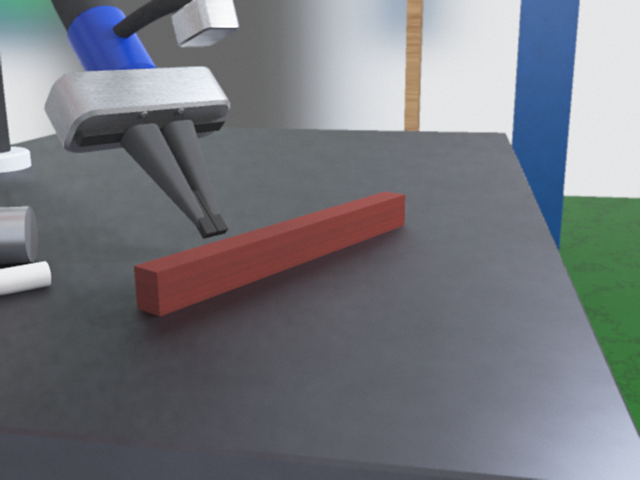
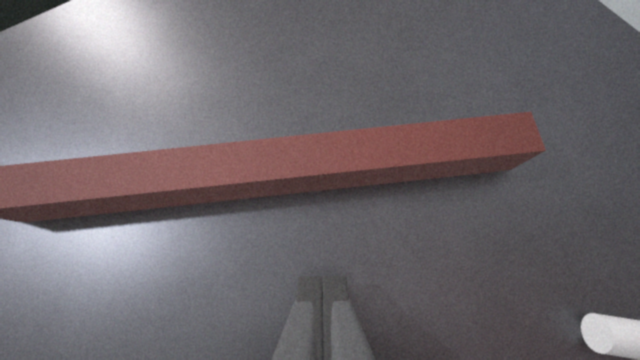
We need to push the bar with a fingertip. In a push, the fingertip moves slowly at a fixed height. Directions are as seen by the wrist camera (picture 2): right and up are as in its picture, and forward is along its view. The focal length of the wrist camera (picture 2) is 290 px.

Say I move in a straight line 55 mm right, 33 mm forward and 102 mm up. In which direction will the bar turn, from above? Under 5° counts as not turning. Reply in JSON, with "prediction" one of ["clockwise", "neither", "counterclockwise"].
{"prediction": "counterclockwise"}

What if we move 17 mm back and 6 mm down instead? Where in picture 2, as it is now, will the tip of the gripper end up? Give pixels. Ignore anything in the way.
(322, 310)

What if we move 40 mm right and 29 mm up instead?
(409, 216)

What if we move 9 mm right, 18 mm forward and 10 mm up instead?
(339, 249)

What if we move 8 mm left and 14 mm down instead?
(305, 311)

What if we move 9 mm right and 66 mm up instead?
(343, 136)
